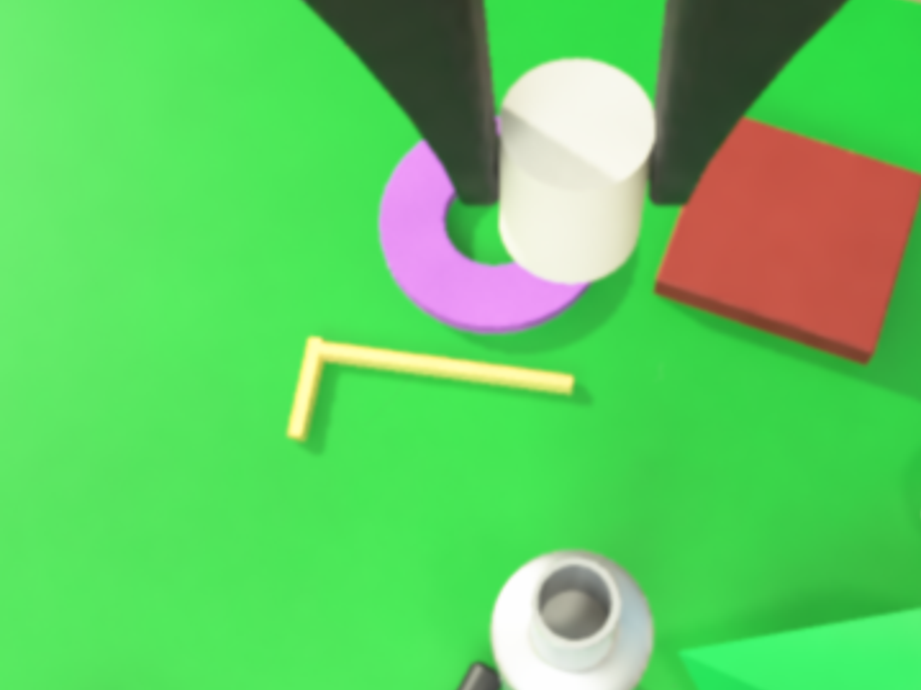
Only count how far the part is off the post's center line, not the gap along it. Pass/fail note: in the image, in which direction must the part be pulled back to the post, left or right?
Right
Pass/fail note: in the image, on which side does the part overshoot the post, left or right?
Left
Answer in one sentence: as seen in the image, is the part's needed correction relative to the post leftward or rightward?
Its needed correction is rightward.
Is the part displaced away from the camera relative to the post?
Yes
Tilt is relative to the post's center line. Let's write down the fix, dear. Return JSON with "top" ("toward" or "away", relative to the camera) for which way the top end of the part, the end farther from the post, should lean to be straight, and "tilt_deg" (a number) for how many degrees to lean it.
{"top": "toward", "tilt_deg": 5}
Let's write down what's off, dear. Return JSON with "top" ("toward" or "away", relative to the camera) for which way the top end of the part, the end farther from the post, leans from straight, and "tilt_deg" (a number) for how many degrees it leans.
{"top": "away", "tilt_deg": 5}
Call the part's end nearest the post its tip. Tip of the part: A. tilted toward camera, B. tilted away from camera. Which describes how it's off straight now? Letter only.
A
